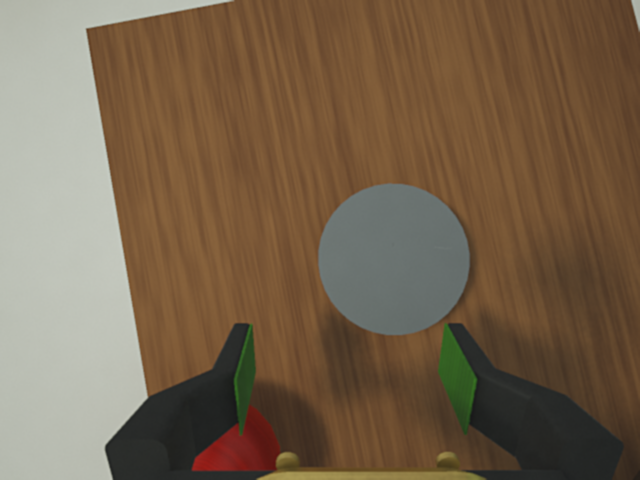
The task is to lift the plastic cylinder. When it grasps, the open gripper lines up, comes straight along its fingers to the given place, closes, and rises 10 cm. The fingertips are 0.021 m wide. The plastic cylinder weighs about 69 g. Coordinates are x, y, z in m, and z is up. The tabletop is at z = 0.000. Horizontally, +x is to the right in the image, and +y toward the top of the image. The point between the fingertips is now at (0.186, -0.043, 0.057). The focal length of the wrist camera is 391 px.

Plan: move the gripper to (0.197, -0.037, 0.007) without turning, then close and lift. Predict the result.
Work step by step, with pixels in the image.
Open fingertips: (292, 312) and (429, 312)
Their height above the table: 0.007 m
Way in: a finger hits the plastic cylinder at (438, 319).
Answer: A finger hits the plastic cylinder on the way in.
